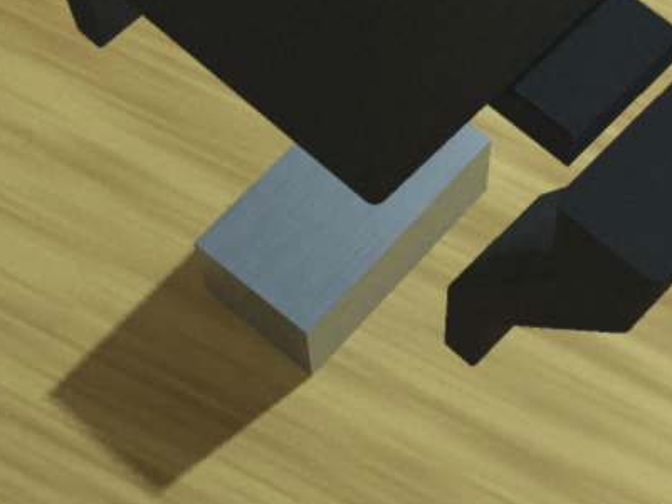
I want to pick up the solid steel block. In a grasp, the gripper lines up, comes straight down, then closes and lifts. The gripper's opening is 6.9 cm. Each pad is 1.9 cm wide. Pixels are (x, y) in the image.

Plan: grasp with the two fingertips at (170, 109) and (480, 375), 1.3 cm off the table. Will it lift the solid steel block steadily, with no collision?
Yes.
